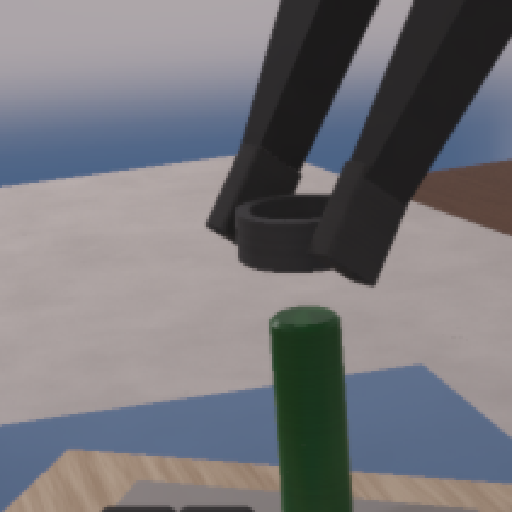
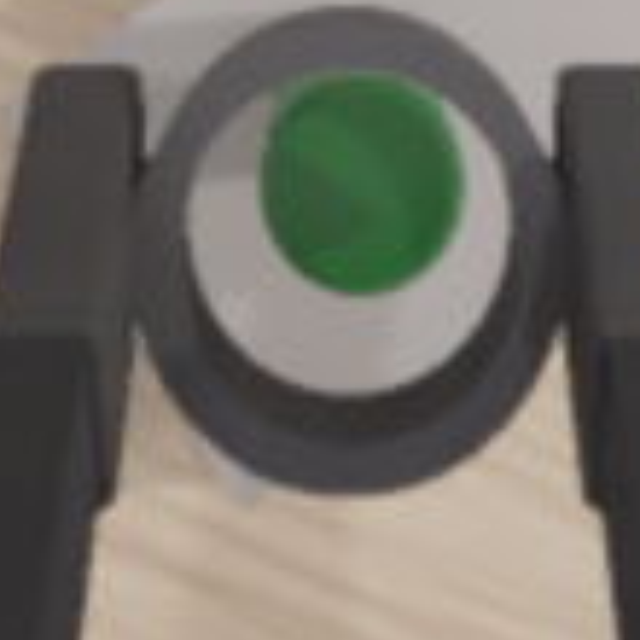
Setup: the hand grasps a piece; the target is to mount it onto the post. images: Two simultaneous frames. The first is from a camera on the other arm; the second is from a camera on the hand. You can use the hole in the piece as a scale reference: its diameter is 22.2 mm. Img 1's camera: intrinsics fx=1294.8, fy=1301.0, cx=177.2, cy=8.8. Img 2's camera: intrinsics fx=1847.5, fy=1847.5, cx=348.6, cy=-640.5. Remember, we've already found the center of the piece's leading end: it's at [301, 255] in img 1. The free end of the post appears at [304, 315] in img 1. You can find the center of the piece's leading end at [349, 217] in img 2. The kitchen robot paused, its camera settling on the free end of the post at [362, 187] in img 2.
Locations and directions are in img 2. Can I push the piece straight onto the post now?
Yes. It's lined up and straight, so slide it straight on.
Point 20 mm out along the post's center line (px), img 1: [298, 226]
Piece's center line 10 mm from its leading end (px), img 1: [299, 210]
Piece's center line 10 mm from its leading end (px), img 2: [349, 250]
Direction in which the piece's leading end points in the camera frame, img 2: [0.00, 0.24, 0.97]
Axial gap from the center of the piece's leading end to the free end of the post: 13.7 mm
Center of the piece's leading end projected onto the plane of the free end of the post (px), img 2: [347, 179]
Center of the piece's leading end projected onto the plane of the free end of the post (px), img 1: [305, 316]
